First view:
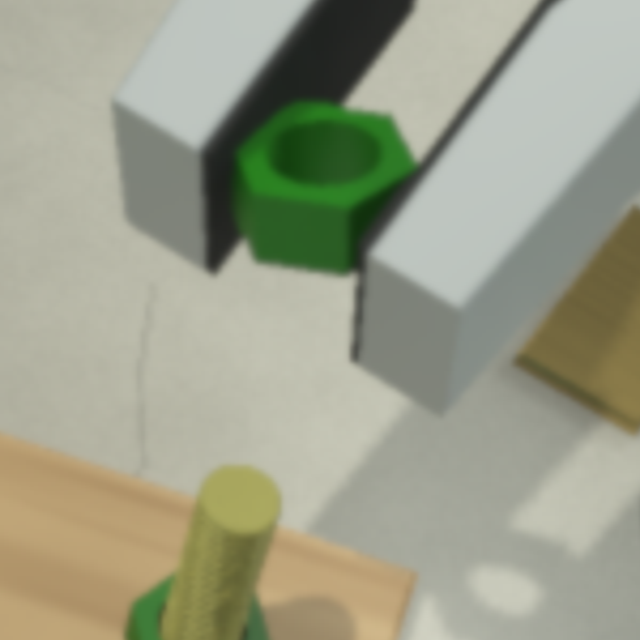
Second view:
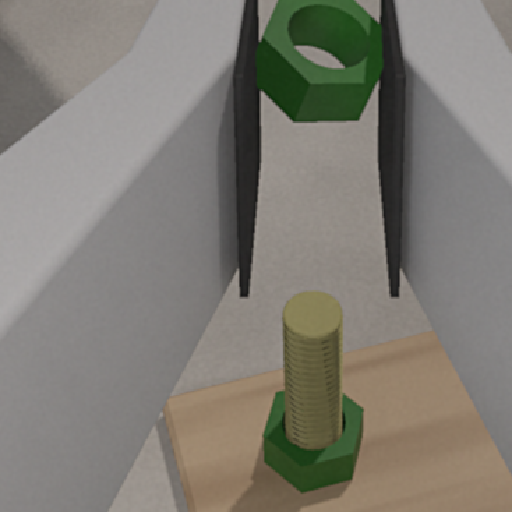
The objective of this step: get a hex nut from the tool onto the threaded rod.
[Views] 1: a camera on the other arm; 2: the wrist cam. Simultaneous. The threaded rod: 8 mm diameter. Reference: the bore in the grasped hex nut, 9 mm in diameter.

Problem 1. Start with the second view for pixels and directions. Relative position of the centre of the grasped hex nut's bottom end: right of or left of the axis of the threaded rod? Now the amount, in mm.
0 mm
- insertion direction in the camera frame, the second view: [0.00, 0.76, 0.64]
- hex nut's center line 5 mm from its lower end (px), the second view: (324, 47)

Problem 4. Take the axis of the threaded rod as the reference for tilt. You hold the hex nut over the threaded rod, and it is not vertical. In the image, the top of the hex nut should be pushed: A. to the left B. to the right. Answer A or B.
A

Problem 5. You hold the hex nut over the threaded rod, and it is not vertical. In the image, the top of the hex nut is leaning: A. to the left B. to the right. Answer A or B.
B

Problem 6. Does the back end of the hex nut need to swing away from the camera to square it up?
Yes

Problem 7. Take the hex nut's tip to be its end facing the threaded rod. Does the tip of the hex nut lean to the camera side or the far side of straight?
It leans to the far side, by 8.2°.
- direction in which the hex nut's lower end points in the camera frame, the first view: [0.09, 0.71, 0.69]
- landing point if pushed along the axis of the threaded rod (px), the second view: (312, 312)
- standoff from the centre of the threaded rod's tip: 40 mm
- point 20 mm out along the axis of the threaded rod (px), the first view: (279, 370)
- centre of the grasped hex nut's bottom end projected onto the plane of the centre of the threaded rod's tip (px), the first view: (240, 497)
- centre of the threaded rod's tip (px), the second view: (312, 312)
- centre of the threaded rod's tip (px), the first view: (240, 497)
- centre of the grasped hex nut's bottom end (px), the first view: (322, 225)
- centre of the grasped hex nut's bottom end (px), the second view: (311, 77)
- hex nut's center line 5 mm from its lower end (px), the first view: (323, 172)
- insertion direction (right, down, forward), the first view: [-0.06, 0.49, 0.87]
